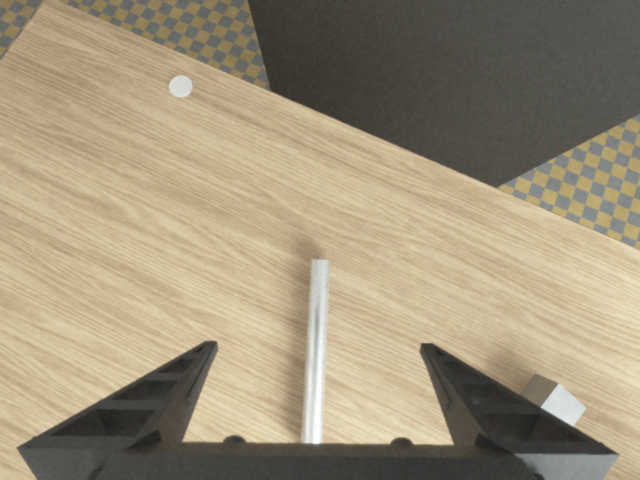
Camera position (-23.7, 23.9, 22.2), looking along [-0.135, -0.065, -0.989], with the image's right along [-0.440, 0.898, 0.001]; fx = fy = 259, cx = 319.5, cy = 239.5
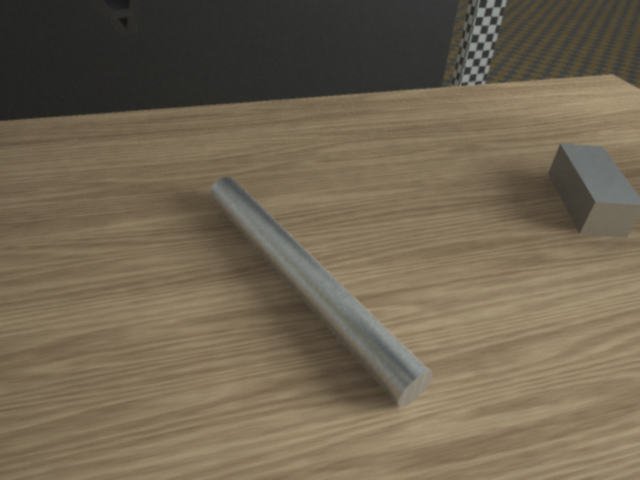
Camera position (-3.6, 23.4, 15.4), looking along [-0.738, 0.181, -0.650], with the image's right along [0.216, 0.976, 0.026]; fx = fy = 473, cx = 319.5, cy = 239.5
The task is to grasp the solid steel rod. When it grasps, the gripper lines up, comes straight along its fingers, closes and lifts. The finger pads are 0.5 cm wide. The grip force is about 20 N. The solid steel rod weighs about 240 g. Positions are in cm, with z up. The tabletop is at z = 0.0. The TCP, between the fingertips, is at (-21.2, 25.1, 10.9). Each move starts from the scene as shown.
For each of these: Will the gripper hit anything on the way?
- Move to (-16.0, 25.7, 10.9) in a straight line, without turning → No
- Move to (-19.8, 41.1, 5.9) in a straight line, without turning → No
